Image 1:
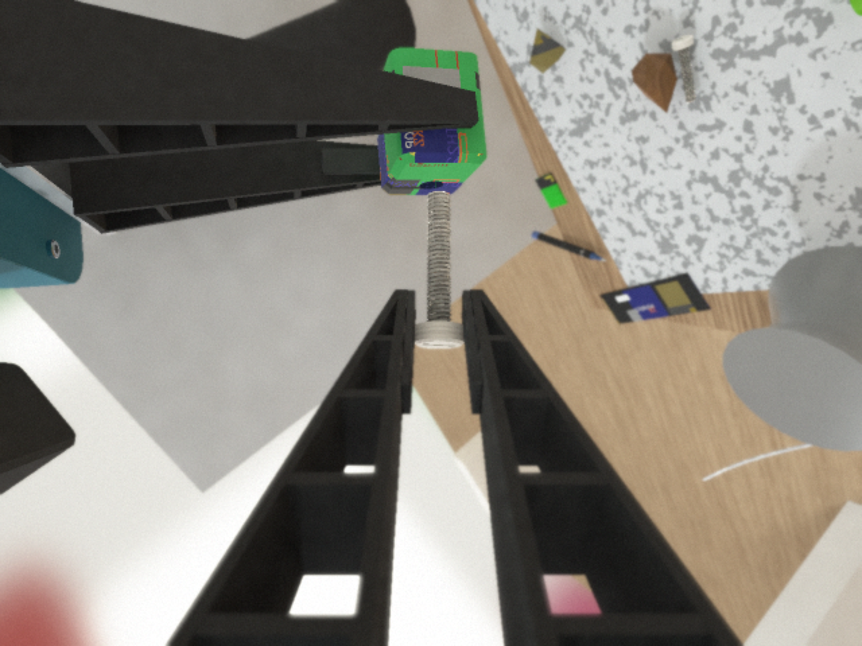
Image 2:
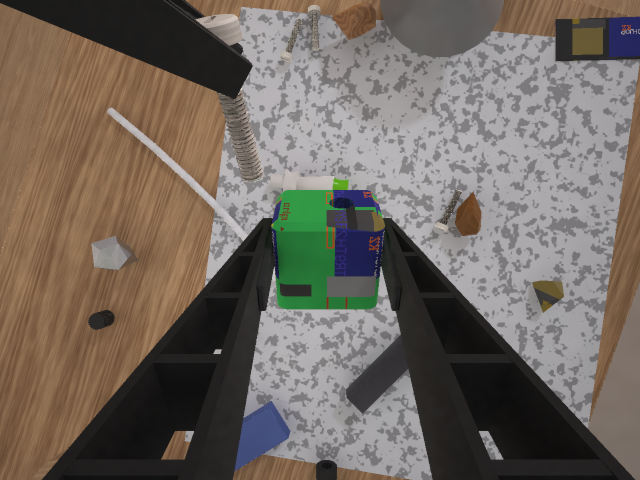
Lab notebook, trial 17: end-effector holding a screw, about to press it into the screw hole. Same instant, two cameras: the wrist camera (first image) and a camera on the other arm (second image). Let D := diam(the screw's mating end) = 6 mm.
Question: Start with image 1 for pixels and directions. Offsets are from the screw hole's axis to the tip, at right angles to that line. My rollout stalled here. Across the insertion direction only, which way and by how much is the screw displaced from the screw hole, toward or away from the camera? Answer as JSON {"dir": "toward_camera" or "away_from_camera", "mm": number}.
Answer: {"dir": "toward_camera", "mm": 25}

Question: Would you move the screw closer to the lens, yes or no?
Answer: No

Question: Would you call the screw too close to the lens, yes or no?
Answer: Yes

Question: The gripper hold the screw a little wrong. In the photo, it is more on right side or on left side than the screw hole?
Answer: Right side

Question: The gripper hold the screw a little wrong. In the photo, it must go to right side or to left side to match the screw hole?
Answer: Left side

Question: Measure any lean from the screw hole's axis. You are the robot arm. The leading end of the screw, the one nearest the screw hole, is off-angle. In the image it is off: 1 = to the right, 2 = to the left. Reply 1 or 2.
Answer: 1

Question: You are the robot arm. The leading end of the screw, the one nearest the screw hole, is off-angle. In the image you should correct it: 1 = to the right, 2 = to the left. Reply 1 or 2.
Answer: 2

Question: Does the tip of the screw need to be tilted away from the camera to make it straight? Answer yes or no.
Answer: no

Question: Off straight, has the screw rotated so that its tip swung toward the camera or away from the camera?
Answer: Away from the camera
